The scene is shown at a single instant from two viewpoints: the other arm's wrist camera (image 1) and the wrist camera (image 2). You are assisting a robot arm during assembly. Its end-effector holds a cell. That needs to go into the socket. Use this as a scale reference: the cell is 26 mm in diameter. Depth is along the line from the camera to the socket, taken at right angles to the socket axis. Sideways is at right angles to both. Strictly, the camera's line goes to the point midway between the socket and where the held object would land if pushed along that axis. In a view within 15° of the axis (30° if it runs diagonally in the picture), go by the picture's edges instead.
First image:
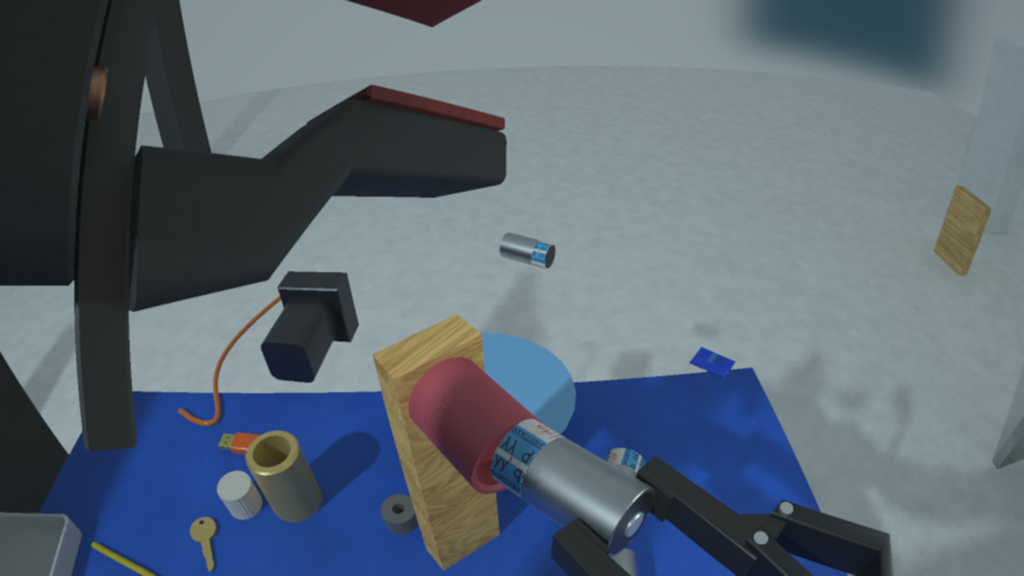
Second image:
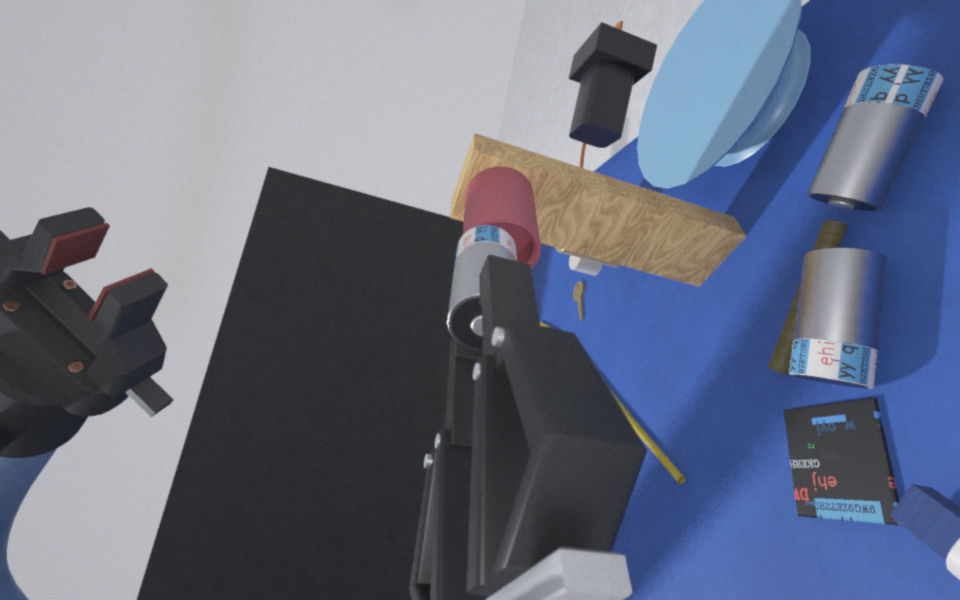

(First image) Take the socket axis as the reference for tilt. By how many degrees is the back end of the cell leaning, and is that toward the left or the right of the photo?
9°, toward the right.
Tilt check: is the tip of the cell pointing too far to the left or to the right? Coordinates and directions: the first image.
left
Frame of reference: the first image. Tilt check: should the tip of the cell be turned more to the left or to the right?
right
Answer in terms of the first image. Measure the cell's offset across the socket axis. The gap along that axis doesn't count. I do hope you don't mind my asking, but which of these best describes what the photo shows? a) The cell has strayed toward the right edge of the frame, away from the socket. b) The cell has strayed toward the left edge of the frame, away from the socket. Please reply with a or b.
a
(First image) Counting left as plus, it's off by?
-3.4 mm
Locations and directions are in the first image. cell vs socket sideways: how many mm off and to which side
3.4 mm, right
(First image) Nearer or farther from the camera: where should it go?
farther
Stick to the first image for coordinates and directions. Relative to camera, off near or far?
Near
